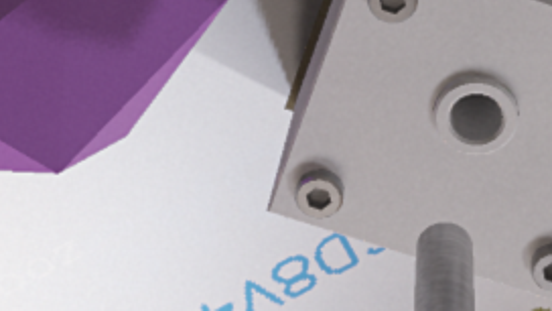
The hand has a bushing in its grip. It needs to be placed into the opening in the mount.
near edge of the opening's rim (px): (476, 94)
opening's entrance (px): (476, 118)
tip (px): (444, 247)
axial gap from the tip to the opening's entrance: 21.4 mm
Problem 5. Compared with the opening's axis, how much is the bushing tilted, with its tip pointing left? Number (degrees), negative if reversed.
2
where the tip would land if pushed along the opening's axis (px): (449, 138)
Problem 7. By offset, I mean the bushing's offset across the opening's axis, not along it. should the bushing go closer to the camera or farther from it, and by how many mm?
closer to the camera, 2.8 mm
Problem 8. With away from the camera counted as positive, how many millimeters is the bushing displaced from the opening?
2.8 mm
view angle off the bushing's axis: 34°
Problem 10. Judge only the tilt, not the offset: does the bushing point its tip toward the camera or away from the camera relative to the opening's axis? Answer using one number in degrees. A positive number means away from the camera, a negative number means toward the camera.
2
